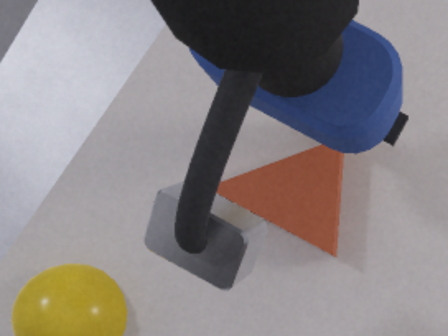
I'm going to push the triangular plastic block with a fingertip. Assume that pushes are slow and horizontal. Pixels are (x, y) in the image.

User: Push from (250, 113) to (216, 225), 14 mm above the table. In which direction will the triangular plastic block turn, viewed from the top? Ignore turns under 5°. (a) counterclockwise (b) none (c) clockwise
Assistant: a
